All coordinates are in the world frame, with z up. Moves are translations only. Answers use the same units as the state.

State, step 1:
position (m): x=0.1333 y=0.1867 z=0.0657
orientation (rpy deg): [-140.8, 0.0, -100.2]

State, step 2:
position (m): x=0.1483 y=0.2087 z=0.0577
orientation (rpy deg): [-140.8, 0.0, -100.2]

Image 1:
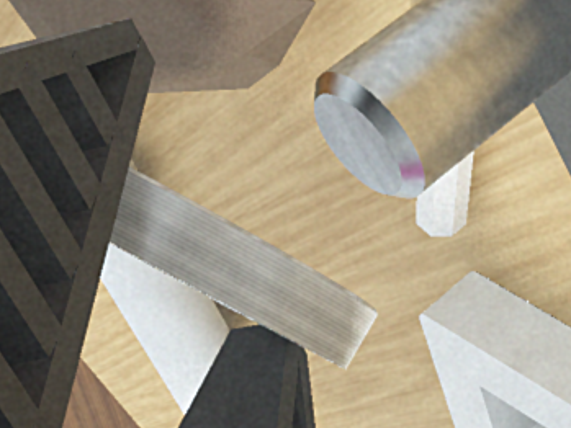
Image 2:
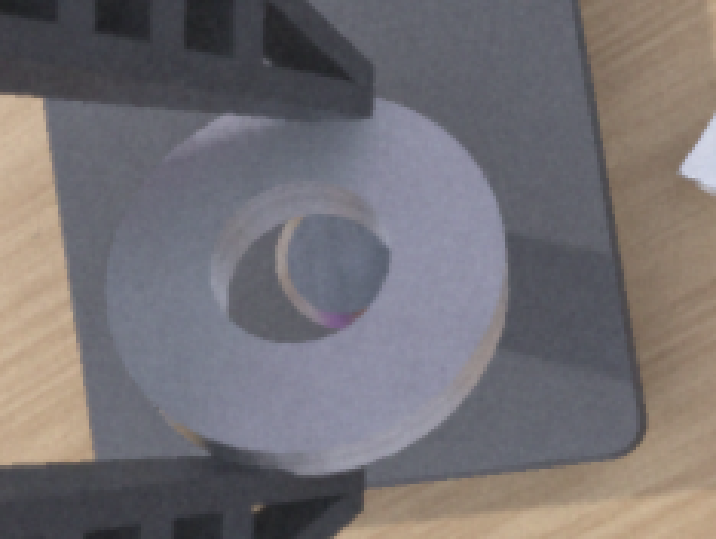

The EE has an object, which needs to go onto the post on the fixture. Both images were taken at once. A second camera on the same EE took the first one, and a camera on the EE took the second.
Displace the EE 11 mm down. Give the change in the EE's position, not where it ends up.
x=0.0000 y=0.0000 z=-0.0110
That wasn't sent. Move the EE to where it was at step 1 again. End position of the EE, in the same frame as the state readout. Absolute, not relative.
x=0.1333 y=0.1867 z=0.0657
